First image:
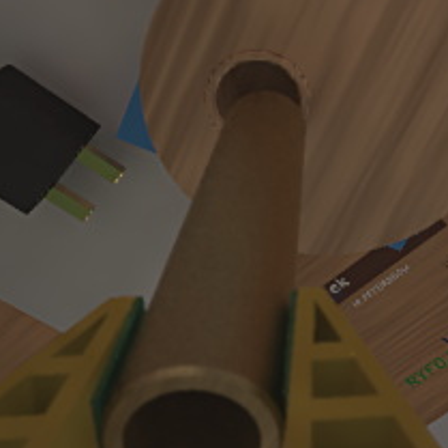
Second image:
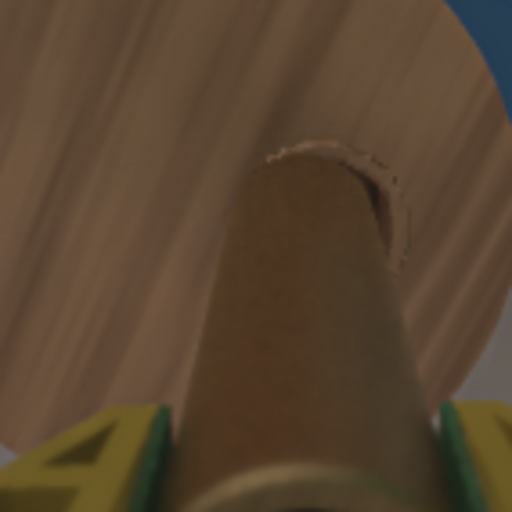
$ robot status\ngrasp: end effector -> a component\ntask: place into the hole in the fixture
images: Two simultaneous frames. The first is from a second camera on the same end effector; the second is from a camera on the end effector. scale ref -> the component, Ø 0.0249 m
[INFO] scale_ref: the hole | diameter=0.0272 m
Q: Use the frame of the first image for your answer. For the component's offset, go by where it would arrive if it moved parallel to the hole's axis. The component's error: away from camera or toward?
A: Away from the camera.
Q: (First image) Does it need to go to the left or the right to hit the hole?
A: left
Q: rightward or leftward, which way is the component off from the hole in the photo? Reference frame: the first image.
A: rightward
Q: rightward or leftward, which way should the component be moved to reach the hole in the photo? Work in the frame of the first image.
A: leftward
